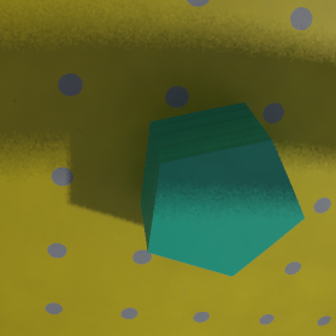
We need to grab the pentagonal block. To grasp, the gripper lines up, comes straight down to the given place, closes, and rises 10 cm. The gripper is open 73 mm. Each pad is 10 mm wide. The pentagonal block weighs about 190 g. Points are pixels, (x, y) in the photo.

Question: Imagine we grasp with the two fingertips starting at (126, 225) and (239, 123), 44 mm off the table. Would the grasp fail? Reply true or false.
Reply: true
